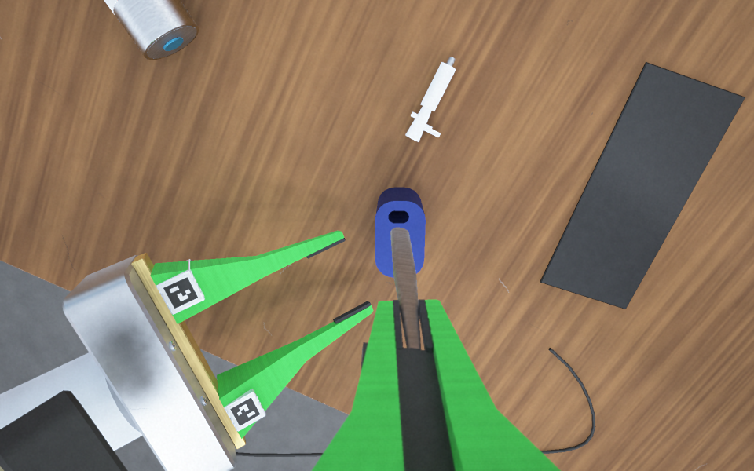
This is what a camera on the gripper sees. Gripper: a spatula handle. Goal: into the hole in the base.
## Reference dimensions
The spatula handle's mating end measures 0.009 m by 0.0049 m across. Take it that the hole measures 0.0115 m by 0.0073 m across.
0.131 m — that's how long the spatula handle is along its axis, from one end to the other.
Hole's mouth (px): (398, 217)
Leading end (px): (399, 230)
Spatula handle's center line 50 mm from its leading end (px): (405, 280)
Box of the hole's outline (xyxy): [388, 210, 408, 223]
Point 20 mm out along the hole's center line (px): (399, 227)
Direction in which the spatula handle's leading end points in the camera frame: [0.00, -0.39, 0.92]
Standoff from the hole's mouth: 29.5 mm
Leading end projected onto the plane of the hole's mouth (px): (398, 214)
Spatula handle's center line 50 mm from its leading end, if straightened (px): (401, 269)
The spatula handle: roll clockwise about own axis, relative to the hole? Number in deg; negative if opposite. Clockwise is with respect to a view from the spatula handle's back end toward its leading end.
9
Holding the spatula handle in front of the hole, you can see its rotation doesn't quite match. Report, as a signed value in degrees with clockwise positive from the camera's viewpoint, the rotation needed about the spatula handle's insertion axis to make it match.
-9 degrees
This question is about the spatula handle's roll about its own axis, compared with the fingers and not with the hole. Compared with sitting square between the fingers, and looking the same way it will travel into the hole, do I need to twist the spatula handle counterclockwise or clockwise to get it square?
counterclockwise
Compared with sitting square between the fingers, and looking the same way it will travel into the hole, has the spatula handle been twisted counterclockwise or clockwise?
clockwise
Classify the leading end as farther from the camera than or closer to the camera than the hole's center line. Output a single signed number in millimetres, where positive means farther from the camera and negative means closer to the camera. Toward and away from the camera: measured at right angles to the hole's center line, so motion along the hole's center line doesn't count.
-1.5
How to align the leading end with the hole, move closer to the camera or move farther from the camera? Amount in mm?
Farther, 1.5 mm
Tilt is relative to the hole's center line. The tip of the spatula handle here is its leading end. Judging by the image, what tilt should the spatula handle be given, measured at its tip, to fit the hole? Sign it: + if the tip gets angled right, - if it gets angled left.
2°
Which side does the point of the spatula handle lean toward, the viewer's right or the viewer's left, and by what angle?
The viewer's left, 2°
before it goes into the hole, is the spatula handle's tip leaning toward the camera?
yes
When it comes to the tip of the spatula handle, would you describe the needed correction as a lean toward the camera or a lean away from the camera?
Away
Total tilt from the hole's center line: 6°
